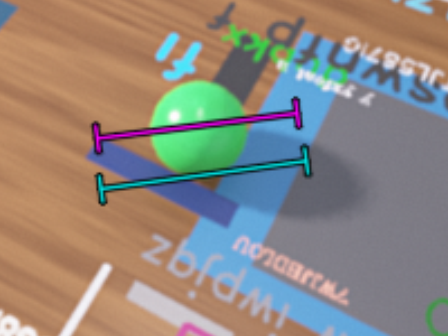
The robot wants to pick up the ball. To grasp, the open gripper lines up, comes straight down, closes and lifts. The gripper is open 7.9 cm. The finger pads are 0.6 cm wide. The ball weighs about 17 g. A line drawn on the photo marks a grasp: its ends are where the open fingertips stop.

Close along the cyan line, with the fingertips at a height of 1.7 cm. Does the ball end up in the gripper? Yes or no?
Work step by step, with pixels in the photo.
Open fingertips: [101, 189] and [306, 161]
Way in: clear.
The fingers overlap it by 1.1 cm from their tips.
They only catch its edge, so the first finger pushes it aside.
Answer: No
